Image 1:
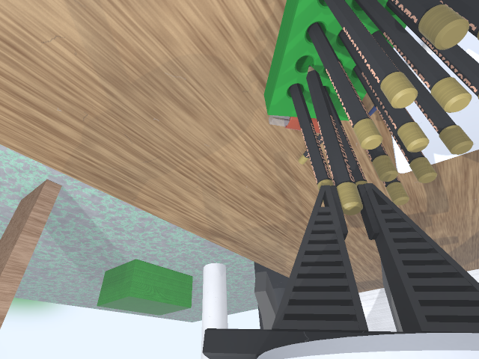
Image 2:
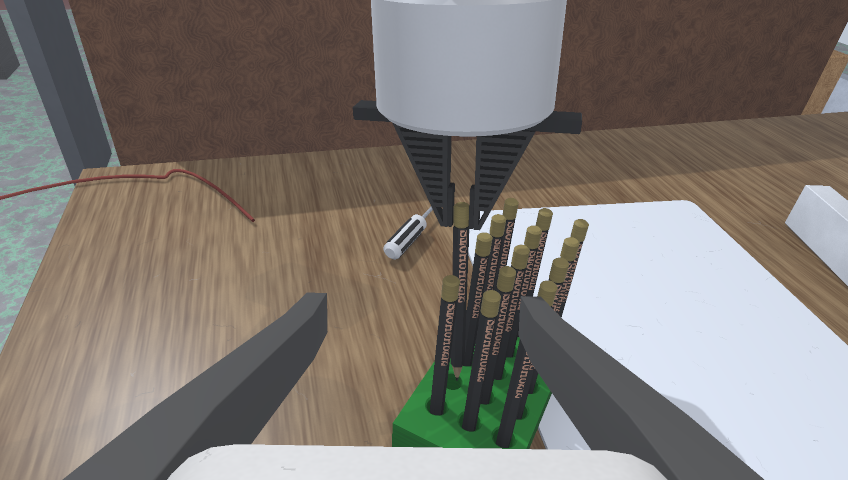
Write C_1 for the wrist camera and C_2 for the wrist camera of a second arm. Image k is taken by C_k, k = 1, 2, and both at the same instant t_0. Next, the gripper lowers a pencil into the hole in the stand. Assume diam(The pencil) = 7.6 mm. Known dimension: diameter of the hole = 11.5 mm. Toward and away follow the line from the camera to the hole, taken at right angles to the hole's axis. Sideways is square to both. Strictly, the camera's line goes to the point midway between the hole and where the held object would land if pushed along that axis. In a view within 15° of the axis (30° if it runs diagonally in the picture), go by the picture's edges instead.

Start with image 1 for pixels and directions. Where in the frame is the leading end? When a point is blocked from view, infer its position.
[309, 65]
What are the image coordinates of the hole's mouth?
[305, 65]
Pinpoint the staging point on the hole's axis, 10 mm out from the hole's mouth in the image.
[308, 74]
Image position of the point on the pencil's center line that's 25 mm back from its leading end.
[315, 86]
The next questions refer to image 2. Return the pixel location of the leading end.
[456, 380]
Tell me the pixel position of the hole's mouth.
[452, 380]
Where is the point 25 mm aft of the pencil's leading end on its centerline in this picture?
[457, 346]
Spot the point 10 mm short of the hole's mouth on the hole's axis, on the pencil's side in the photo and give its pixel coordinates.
[454, 368]
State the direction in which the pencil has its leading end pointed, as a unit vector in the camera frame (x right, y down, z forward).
[0.01, 0.86, 0.51]
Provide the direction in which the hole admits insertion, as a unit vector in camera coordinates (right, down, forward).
[-0.06, 0.80, 0.59]
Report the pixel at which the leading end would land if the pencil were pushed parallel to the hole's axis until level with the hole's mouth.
[456, 381]
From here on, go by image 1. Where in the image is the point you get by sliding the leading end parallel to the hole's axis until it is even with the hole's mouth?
[309, 64]
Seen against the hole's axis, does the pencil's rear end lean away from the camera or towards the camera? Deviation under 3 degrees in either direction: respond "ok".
towards
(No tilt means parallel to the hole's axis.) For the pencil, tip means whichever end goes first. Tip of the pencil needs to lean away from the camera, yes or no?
No
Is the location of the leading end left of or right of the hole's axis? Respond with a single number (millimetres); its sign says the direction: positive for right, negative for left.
2.2
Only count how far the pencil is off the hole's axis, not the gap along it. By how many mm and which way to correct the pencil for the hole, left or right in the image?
2.2 mm left
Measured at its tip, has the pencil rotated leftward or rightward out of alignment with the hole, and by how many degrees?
Rightward, 3°
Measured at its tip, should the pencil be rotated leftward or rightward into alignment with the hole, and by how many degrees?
Leftward, 3°
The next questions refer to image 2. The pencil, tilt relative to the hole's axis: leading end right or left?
right
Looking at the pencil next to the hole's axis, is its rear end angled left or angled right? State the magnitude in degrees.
5 degrees left
